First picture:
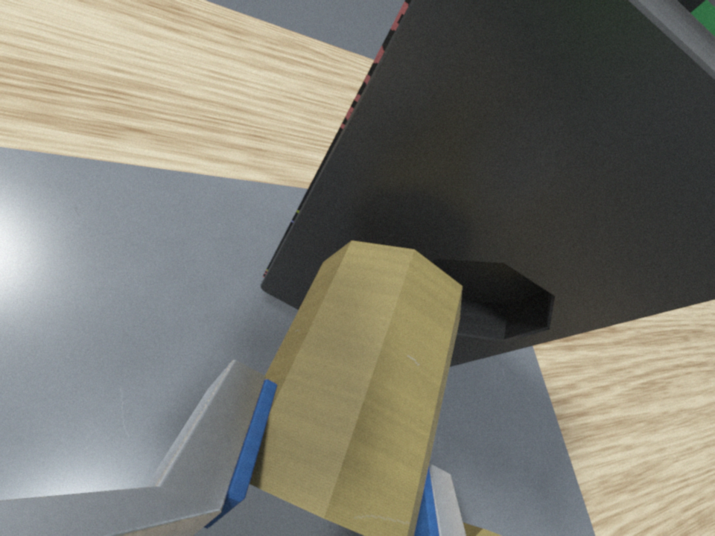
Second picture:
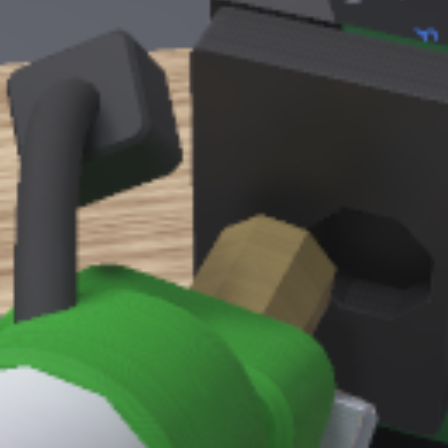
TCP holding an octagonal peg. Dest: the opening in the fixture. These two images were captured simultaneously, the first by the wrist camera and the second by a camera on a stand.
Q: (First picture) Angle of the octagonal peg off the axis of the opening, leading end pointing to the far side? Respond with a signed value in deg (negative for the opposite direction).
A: 0
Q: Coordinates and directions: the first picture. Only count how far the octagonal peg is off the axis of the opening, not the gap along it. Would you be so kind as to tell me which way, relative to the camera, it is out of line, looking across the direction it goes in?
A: Toward the camera
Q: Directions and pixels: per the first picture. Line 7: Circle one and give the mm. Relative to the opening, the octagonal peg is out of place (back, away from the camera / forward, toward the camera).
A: Forward, toward the camera, 11.7 mm
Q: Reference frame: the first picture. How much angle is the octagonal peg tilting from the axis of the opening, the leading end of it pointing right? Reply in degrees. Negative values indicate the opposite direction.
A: 0
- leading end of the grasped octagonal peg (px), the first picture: (391, 290)
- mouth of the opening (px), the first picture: (473, 304)
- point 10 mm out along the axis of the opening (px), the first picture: (468, 336)
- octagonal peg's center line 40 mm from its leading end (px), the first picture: (330, 460)
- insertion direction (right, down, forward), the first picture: [0.33, -0.77, 0.54]
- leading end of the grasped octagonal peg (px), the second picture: (276, 266)
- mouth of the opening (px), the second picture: (368, 264)
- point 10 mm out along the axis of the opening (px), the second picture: (357, 286)
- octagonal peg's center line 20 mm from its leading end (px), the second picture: (251, 310)
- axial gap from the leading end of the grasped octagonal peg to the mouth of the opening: 9.6 mm
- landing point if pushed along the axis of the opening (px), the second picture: (287, 246)
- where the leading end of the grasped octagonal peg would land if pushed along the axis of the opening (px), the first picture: (401, 261)
